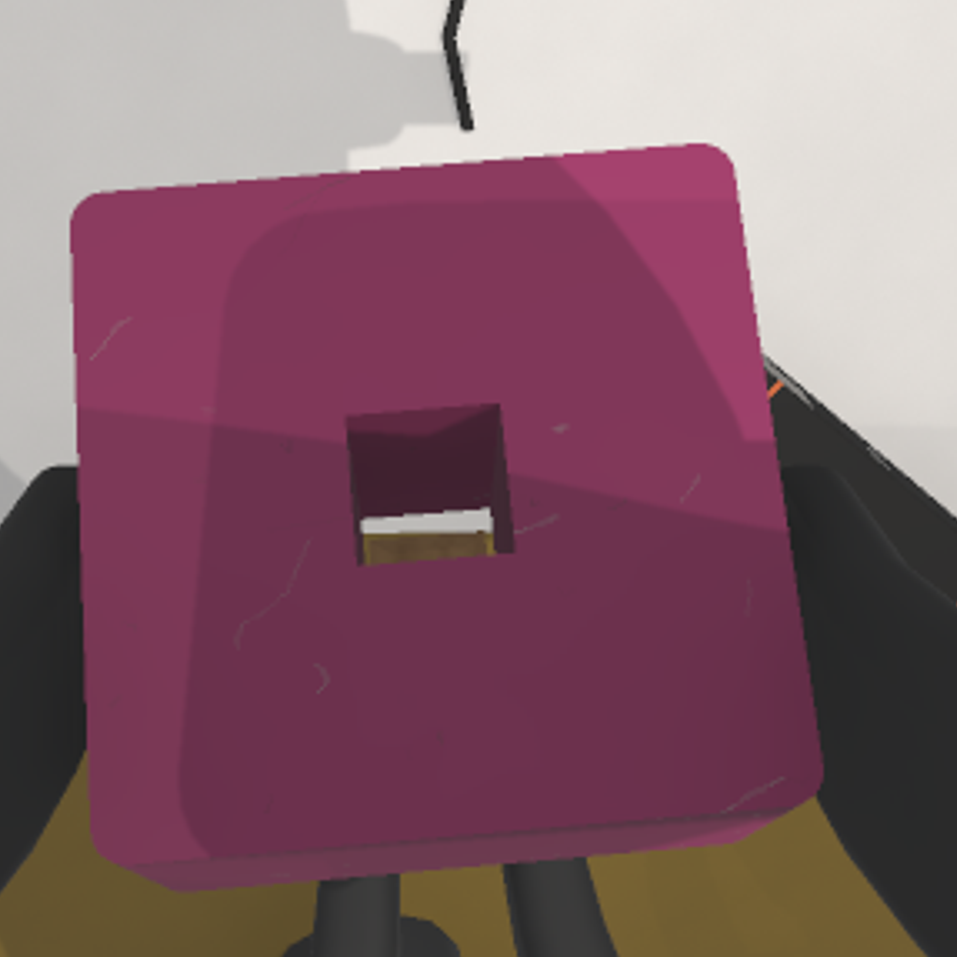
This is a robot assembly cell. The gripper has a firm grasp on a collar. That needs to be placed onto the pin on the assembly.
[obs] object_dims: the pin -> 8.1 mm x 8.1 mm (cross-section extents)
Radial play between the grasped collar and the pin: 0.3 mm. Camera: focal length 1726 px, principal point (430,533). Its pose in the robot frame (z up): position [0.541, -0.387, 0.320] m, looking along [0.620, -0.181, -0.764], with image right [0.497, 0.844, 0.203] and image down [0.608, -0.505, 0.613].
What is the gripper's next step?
It's lined up and straight, so slide it straight on.

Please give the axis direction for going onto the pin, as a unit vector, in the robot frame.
[0.76, -0.31, -0.57]

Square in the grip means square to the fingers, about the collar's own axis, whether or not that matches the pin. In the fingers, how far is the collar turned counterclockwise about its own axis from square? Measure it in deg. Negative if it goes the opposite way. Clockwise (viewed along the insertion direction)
+5.1

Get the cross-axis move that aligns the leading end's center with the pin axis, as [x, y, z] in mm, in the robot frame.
[0.0, 0.0, -0.1]

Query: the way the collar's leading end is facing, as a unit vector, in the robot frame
[0.76, -0.31, -0.57]
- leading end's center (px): (431,576)
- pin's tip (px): (431,586)
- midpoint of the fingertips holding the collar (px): (438,560)
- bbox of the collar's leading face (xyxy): [131, 286, 757, 895]
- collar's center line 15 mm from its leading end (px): (430,512)
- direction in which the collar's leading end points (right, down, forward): [0.01, 0.27, 0.96]

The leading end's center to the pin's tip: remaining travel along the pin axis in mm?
Can't tell exactly when looking along the axis: probably 0 to 7 mm. A side view would settle it.
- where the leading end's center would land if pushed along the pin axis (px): (431,587)
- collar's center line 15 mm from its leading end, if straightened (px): (430,512)
